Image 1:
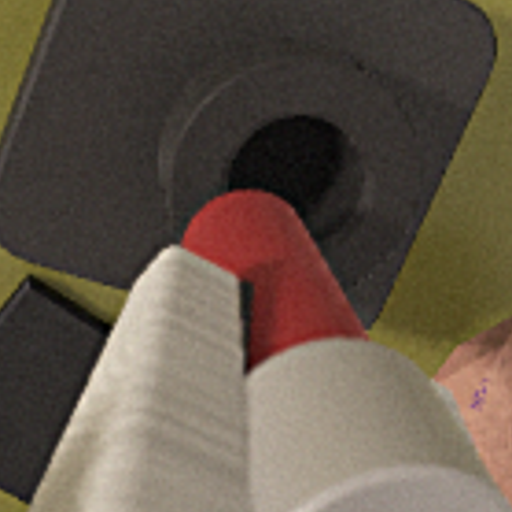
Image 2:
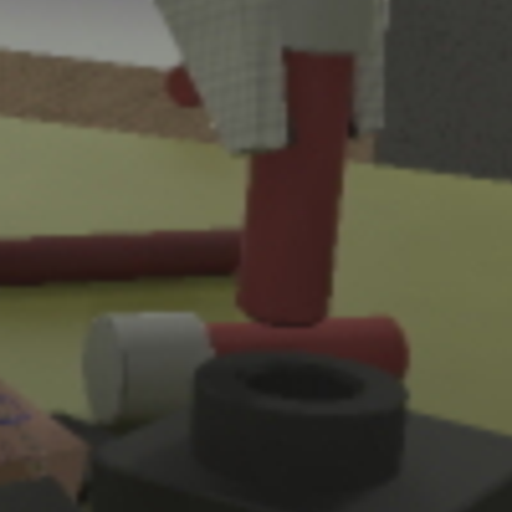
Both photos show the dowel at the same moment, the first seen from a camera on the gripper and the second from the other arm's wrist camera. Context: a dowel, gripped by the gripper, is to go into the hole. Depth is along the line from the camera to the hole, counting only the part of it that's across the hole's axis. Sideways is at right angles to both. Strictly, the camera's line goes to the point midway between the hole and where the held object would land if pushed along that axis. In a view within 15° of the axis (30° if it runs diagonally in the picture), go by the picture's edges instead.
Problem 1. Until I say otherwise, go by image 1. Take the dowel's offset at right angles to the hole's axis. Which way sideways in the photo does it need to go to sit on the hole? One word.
right
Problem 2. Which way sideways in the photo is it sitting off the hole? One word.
left
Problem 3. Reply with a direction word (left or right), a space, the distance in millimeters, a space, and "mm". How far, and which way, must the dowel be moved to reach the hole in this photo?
right 8.5 mm
